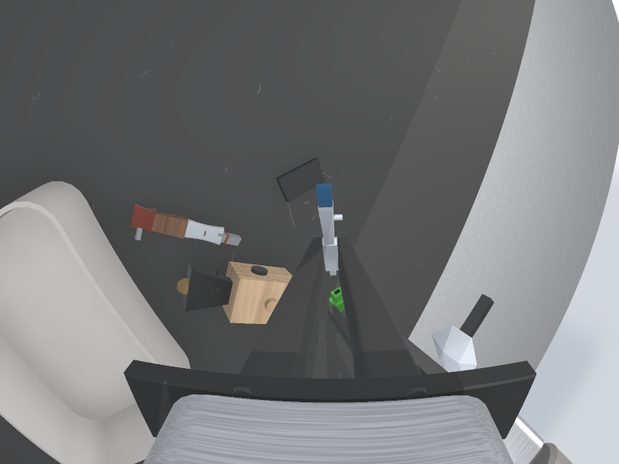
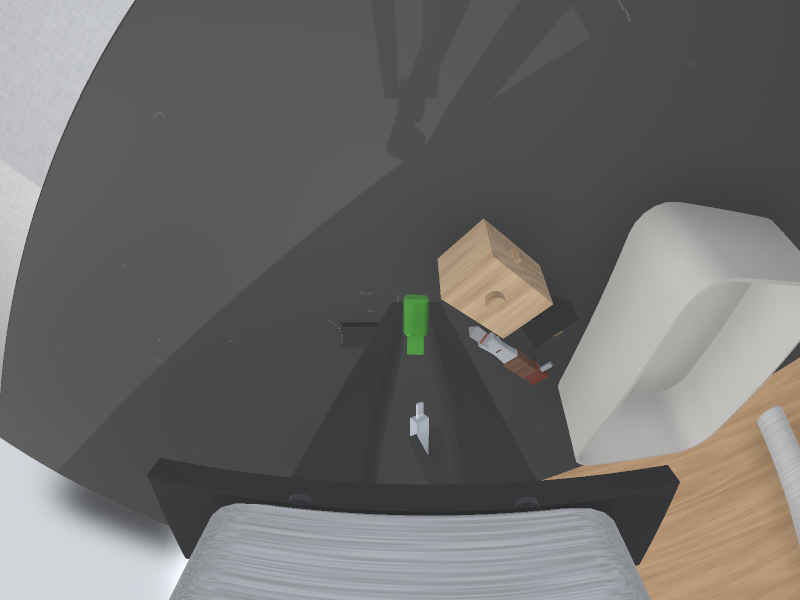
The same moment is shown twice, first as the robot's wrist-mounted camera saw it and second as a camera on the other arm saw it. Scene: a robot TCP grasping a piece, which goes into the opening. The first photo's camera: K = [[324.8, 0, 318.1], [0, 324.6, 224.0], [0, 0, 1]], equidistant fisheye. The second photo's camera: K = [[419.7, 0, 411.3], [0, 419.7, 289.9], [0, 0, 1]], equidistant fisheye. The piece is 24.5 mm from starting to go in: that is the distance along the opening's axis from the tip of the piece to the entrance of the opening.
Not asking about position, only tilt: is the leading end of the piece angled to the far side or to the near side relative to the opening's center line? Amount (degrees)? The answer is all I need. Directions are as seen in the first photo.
1° to the far side

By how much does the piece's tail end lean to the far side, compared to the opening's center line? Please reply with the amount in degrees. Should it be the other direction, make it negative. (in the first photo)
-1

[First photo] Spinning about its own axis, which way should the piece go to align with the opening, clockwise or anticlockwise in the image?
It should go anticlockwise.

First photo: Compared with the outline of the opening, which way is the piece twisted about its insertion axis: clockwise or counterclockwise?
It's twisted clockwise.

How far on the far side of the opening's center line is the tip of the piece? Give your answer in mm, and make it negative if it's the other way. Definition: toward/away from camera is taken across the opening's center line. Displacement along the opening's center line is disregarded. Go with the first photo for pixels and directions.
-1.7

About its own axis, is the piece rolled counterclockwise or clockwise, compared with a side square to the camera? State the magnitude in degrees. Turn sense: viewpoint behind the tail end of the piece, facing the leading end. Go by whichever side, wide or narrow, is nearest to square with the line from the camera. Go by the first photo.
Can't tell exactly from this view: probably between 35° clockwise and 11° counterclockwise. I'd look again from closer, or from another side.

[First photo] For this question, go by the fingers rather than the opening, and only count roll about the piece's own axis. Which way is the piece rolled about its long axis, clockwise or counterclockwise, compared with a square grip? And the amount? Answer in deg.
Unclear from this view: somewhere between 31° clockwise and 11° counterclockwise. I'd look again from closer, or from another side.

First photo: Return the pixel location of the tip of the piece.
[333, 274]

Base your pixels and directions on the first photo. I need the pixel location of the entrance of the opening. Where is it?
[337, 291]

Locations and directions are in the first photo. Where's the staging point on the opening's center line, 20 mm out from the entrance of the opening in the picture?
[335, 275]

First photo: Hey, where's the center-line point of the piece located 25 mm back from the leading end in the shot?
[330, 248]

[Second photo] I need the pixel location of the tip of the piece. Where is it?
[419, 403]

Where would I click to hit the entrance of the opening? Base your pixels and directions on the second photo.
[415, 352]

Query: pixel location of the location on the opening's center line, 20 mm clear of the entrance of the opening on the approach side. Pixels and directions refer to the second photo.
[414, 393]

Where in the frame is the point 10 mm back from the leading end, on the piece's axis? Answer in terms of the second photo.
[419, 422]

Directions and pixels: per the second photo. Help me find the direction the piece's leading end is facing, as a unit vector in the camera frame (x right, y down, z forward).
[0.00, -0.96, -0.29]

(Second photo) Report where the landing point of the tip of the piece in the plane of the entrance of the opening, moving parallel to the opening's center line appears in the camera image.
[420, 353]

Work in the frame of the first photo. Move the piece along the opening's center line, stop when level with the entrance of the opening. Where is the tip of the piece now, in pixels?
[335, 294]

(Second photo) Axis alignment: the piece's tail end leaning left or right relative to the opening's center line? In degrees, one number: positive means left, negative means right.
0

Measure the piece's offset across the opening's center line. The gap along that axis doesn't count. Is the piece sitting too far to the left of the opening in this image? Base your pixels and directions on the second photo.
No

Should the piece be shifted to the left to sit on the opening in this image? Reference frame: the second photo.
Yes
